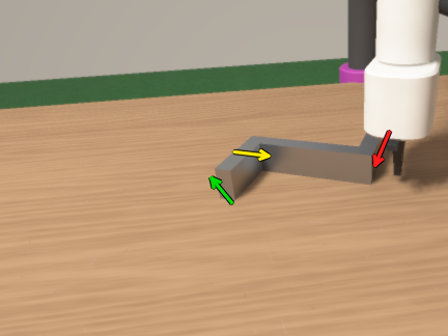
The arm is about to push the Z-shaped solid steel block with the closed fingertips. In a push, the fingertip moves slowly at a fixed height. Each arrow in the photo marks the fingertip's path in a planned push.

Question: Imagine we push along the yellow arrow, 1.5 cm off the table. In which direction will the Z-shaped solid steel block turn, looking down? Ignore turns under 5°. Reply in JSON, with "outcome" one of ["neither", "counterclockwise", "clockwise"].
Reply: {"outcome": "neither"}
